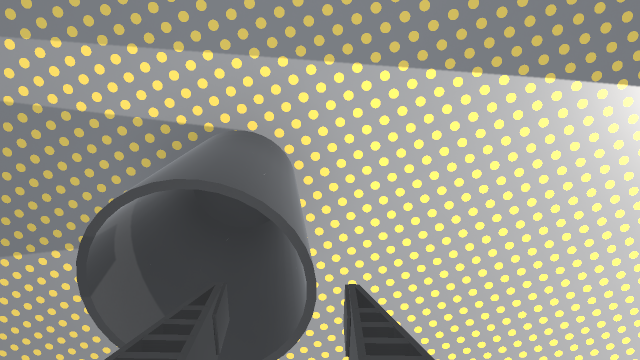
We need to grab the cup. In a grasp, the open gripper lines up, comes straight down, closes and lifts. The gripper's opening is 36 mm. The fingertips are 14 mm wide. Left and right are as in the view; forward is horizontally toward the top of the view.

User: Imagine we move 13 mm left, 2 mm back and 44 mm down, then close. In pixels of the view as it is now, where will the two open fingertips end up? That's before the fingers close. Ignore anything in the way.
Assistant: [216, 235] and [306, 237]

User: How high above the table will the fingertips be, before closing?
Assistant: 70 mm

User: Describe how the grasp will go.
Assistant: A finger hits the cup on the way in.

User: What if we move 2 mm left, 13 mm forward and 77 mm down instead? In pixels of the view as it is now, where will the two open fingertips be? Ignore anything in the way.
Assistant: [254, 172] and [333, 173]

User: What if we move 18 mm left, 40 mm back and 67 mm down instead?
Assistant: [223, 281] and [298, 282]

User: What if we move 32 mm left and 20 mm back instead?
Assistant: [135, 351] and [245, 353]
